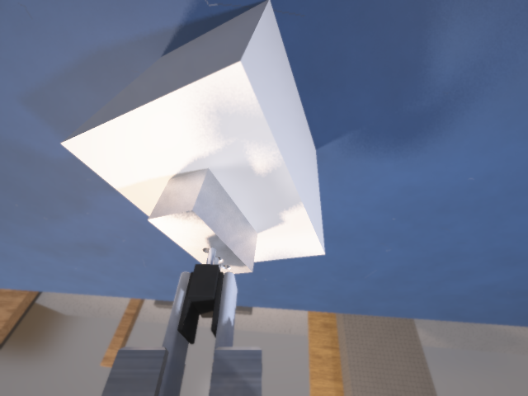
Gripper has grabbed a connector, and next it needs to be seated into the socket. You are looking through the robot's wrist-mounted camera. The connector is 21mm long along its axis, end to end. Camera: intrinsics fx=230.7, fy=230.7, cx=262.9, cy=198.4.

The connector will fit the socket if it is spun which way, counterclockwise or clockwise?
counterclockwise
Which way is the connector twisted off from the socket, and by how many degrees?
Clockwise, 23°
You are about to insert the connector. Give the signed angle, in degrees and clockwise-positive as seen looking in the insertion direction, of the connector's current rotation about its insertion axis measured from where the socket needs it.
+23°
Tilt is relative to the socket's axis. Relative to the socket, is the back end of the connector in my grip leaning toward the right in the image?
Yes
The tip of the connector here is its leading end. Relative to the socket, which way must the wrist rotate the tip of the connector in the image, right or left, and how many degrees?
Right, 4 degrees
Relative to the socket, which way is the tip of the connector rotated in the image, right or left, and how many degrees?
Left, 4 degrees
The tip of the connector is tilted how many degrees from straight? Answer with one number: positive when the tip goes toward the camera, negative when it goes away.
-2°
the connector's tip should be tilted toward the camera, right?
yes
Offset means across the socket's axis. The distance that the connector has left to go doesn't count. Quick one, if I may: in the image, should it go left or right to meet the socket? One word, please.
right
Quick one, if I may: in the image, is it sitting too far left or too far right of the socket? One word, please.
left
